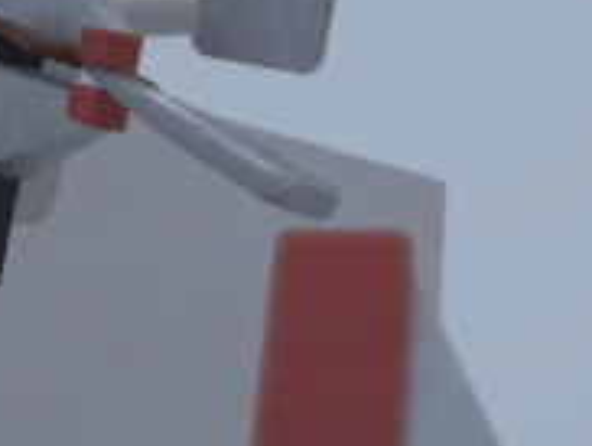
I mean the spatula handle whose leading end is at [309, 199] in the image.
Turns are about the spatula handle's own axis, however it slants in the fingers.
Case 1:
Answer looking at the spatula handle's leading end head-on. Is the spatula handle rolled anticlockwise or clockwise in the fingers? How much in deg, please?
9.4° clockwise
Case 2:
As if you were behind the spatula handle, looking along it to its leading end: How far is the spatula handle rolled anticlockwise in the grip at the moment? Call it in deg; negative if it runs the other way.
9.4
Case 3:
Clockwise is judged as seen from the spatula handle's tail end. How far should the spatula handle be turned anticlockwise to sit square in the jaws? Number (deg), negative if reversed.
-9.4
